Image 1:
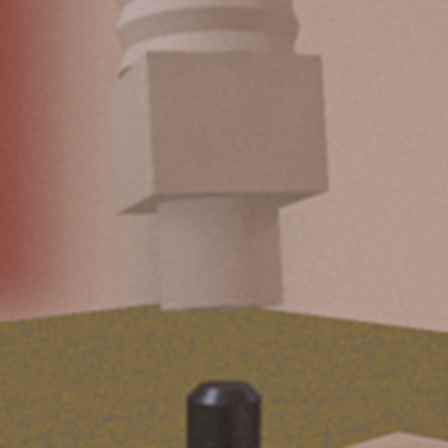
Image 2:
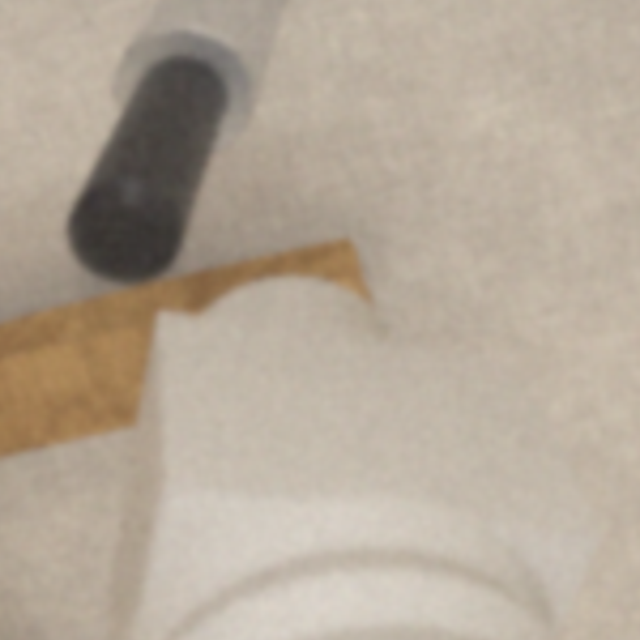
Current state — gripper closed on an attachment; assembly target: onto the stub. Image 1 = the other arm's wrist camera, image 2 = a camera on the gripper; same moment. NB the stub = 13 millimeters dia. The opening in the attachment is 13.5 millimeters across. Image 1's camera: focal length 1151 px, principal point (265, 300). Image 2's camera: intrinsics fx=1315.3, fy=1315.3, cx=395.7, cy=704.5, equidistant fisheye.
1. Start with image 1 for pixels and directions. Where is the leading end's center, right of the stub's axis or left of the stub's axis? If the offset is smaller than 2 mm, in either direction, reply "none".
none
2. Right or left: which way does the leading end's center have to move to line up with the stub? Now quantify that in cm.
0.04 cm right
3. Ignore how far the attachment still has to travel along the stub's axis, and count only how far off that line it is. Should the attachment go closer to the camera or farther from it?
Closer
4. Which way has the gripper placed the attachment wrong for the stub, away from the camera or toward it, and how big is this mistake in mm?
Away from the camera, 21.0 mm.
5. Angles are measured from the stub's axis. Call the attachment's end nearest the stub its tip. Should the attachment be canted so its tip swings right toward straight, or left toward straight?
Left
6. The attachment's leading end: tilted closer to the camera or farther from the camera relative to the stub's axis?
closer
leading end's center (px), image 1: (223, 308)
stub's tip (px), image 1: (224, 384)
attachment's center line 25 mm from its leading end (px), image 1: (216, 175)
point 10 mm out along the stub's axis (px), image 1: (225, 326)
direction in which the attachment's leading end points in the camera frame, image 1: [0.05, 1.00, -0.02]
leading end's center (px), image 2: (286, 370)
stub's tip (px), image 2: (121, 240)
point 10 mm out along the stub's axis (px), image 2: (104, 282)
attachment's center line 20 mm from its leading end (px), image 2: (307, 485)
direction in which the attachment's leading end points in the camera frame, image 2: [-0.16, -0.72, 0.67]
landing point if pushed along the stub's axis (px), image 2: (292, 323)
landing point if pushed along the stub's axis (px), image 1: (222, 362)
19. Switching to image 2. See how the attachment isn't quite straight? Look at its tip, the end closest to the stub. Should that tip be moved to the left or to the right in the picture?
Right
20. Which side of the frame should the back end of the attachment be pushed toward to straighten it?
Left
